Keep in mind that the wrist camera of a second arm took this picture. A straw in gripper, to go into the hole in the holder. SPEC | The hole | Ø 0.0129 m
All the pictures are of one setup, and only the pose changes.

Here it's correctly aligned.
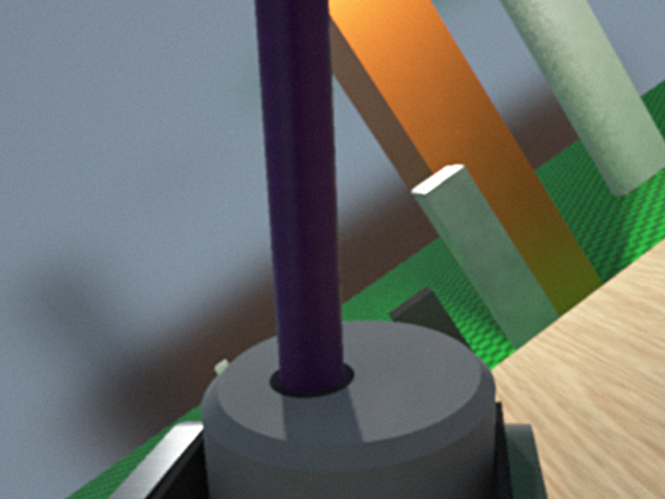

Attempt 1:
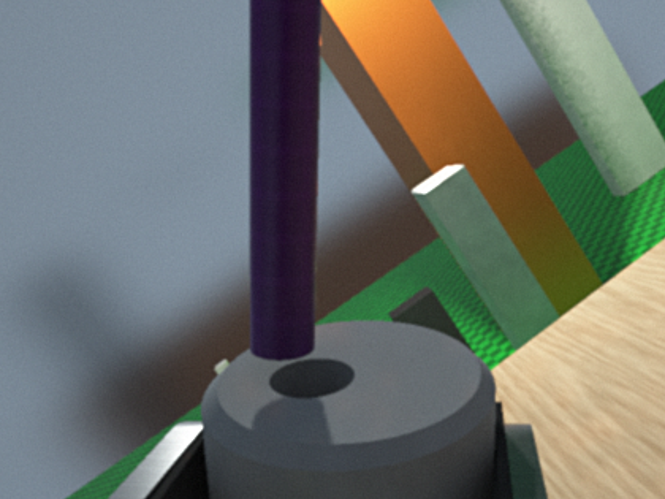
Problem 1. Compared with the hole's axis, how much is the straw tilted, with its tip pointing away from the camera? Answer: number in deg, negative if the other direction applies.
-1.5
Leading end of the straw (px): (282, 347)

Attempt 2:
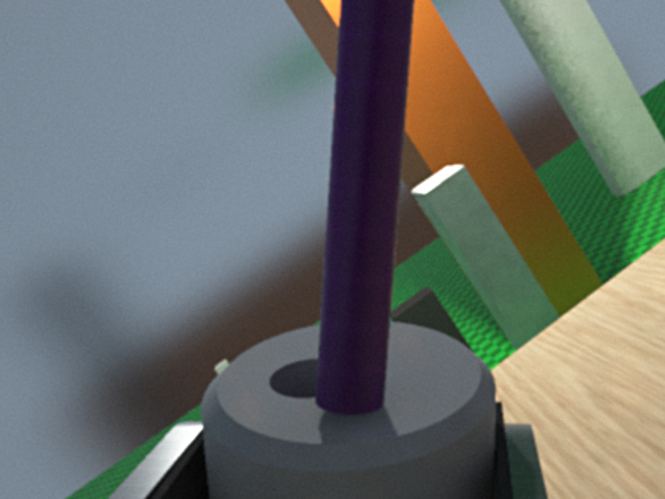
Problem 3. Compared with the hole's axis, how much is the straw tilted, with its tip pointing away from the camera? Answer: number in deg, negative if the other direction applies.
-8.0
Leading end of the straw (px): (350, 401)

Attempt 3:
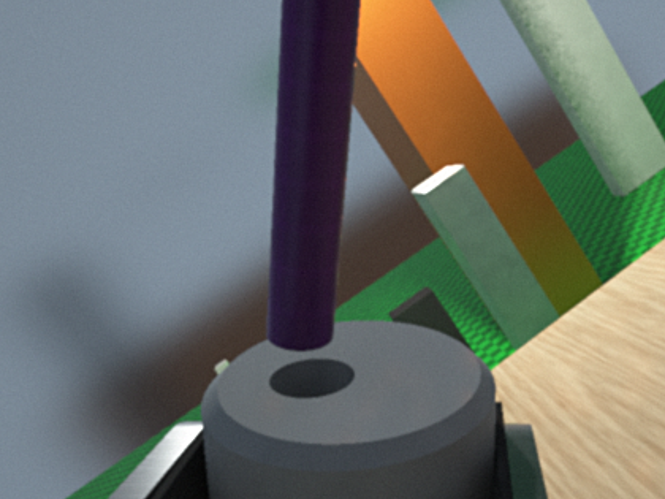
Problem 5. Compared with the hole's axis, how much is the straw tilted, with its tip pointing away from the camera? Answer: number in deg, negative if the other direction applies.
+6.0
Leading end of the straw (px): (300, 334)

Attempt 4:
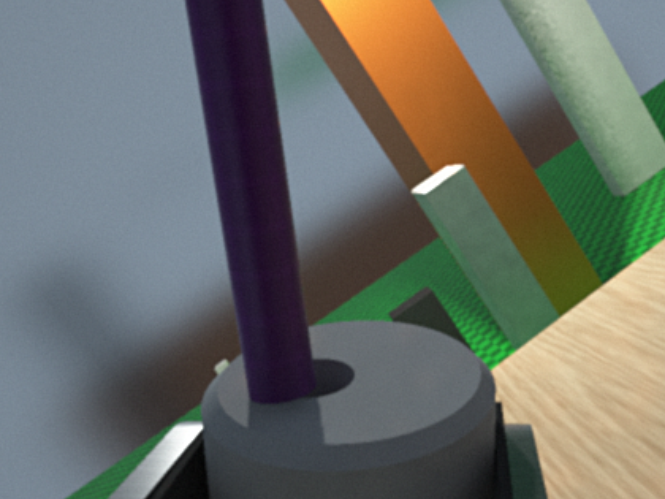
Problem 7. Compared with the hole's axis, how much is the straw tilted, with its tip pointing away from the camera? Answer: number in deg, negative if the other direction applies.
-5.2
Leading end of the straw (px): (282, 389)

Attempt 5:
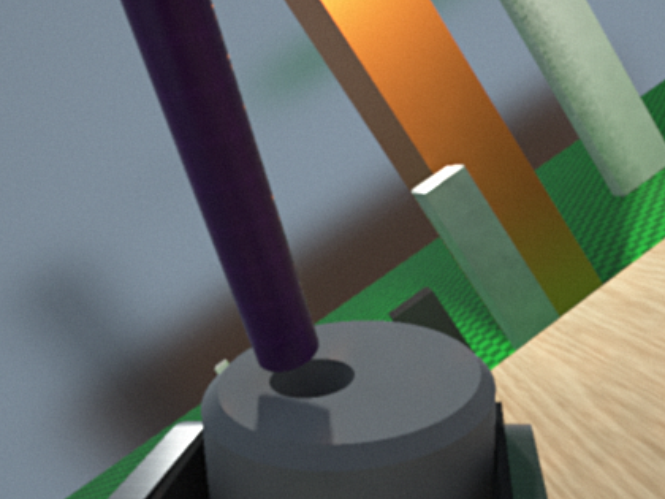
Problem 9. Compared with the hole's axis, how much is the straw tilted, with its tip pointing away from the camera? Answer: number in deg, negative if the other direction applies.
+12.8
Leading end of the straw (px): (288, 350)

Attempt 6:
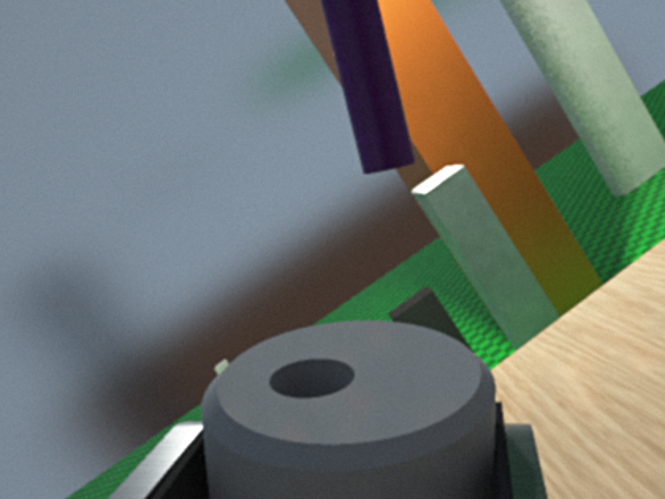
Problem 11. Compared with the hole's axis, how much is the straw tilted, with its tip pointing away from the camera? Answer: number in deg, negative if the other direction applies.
-8.6
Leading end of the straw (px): (389, 168)

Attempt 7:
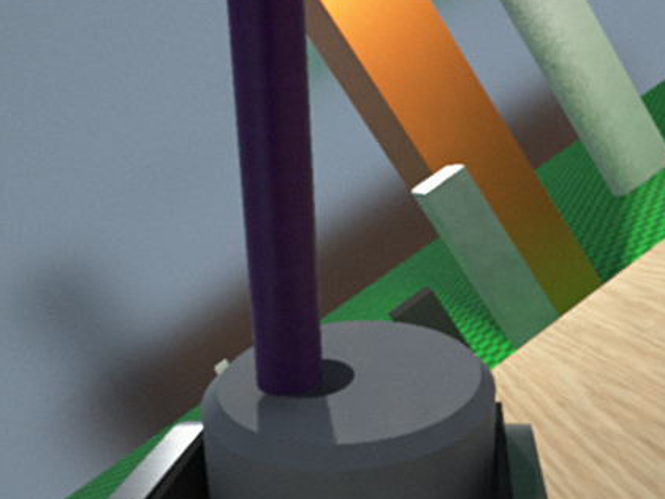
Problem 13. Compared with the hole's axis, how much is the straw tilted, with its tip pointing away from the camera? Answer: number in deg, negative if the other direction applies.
0.0
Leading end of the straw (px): (290, 379)
